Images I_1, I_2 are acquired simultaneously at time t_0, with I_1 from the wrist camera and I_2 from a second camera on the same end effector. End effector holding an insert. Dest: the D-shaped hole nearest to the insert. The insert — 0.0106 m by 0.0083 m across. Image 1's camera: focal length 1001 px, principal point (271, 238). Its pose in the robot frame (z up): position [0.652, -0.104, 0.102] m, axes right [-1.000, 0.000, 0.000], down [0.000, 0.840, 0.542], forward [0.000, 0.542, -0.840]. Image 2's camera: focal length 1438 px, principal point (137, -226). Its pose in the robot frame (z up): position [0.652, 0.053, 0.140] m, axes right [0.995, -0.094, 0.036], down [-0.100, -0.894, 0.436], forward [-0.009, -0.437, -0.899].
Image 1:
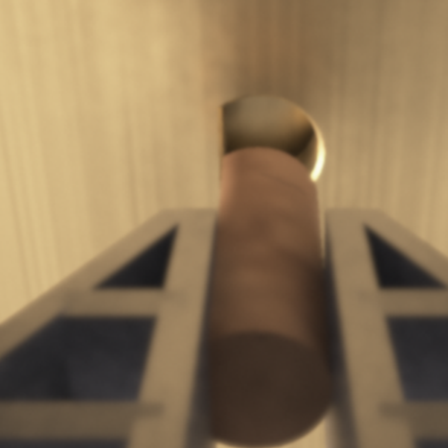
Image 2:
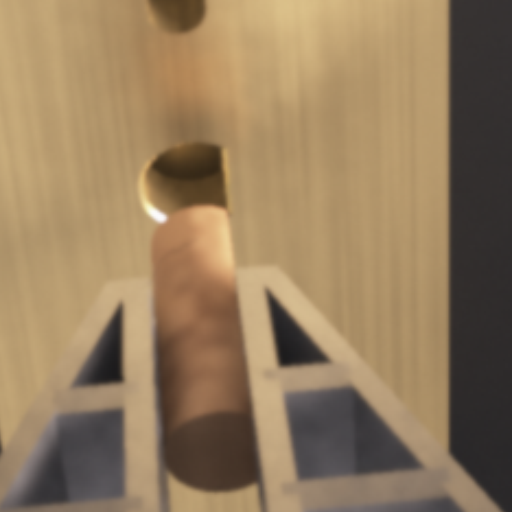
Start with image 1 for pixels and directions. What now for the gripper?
It's lined up and straight, so push it straight in.
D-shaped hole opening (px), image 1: (259, 152)
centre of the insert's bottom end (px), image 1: (258, 200)
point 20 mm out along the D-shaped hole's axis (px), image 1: (257, 270)
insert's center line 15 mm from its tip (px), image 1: (256, 299)
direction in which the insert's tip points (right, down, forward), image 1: [0.00, -0.54, 0.84]
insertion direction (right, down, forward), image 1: [0.00, -0.54, 0.84]
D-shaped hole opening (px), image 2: (194, 185)
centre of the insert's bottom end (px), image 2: (200, 244)
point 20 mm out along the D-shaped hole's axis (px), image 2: (208, 325)
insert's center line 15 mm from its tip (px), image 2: (212, 358)
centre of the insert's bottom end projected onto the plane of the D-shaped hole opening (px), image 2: (194, 185)
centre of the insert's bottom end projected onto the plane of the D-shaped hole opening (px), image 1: (259, 153)
